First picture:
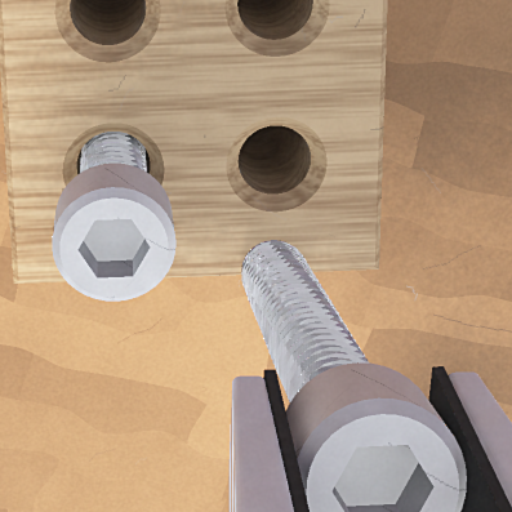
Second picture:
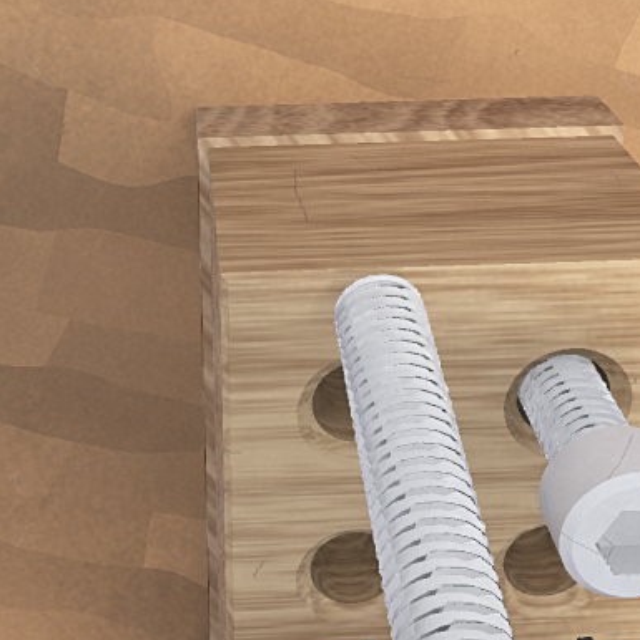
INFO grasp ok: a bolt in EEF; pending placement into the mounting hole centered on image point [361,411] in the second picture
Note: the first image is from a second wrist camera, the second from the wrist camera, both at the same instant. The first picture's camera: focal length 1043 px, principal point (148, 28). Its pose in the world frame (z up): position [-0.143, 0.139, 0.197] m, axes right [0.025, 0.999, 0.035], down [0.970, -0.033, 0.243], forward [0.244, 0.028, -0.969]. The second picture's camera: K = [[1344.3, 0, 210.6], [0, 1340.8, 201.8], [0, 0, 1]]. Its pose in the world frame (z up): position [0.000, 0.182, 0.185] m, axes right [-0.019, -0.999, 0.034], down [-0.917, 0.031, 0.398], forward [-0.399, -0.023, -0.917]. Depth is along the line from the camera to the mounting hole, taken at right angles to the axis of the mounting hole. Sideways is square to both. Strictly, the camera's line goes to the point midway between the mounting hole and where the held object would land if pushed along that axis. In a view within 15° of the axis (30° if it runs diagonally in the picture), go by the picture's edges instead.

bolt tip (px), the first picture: (273, 271)
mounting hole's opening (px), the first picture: (276, 165)
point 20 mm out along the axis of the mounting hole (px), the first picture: (300, 222)
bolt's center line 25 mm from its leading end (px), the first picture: (303, 330)
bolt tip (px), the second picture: (378, 307)
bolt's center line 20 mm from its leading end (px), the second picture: (406, 435)
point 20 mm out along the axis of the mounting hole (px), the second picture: (387, 516)
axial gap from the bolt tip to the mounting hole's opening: 3.5 mm
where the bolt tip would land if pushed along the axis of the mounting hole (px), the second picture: (373, 293)
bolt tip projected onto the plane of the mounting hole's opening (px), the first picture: (269, 260)

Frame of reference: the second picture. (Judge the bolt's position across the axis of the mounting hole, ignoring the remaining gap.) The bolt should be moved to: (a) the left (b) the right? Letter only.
a

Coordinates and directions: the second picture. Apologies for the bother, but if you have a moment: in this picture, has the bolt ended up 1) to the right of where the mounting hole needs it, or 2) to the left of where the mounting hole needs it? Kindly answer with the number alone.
1

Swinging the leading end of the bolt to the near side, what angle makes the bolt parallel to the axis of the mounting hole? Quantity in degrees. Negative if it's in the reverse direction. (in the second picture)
-10

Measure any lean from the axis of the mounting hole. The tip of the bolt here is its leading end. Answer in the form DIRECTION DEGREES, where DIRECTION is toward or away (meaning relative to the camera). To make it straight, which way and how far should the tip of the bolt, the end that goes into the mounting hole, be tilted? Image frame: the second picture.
away 10

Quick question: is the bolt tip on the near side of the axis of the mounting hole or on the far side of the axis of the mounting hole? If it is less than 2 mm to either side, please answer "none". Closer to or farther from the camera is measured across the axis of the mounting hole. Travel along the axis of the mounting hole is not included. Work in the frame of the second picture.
near side
